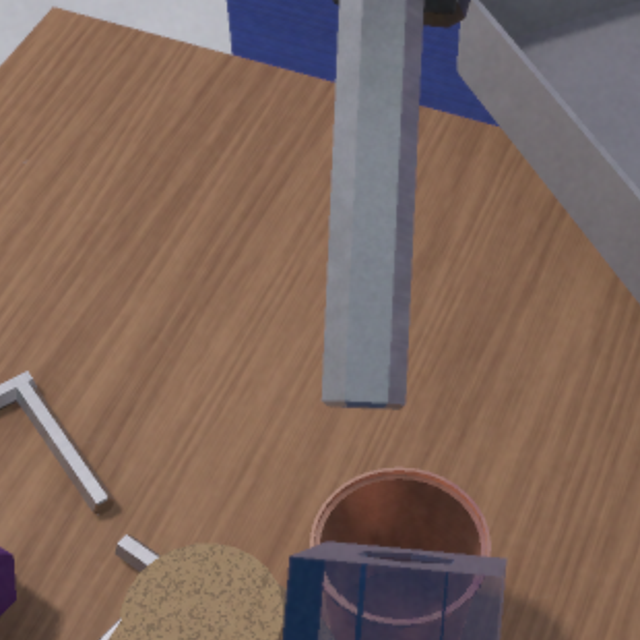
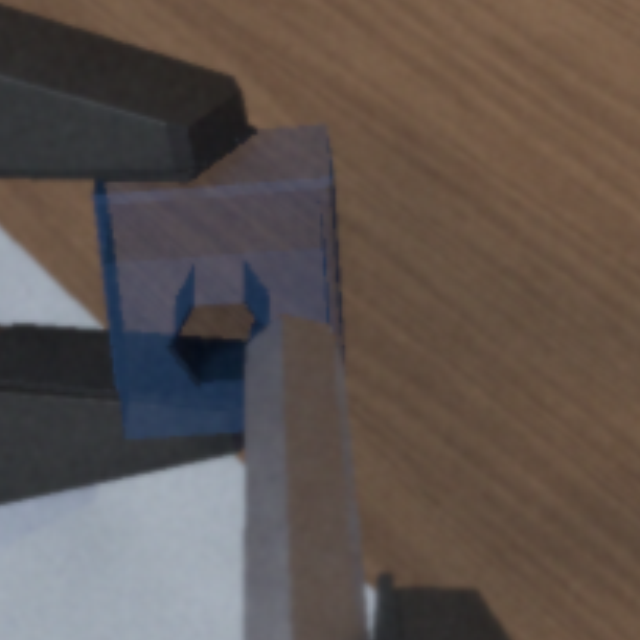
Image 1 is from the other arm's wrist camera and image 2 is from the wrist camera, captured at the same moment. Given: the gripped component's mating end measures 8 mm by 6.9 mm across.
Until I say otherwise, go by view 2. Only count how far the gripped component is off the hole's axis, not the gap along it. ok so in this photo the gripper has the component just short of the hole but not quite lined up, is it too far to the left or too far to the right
too far to the right
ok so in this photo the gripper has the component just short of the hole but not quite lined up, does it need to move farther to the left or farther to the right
farther to the left
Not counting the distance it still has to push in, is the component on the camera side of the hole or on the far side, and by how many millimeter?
On the camera side, 6 mm.
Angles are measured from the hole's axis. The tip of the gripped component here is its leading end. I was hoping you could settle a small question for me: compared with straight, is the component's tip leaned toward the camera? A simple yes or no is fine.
No
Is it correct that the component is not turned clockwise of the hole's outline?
No
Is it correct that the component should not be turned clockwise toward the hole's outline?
Yes
